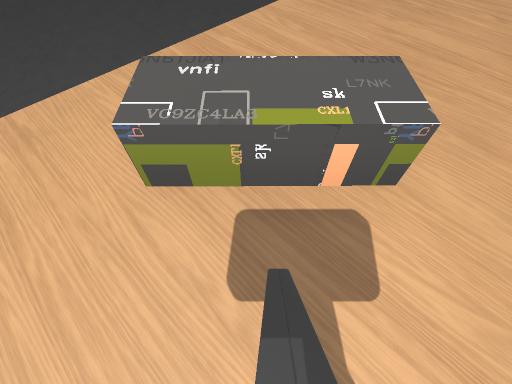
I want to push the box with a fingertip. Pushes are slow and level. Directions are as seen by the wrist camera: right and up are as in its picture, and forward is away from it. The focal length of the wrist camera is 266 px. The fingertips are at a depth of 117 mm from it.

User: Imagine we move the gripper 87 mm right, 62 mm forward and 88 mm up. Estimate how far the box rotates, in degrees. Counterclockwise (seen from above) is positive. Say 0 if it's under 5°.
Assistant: 23

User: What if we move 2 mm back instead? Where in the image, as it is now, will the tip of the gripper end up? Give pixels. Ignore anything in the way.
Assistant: (278, 275)

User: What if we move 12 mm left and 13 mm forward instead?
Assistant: (251, 266)

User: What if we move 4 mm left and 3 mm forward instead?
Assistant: (267, 272)

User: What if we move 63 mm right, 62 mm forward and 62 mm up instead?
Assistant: (364, 153)
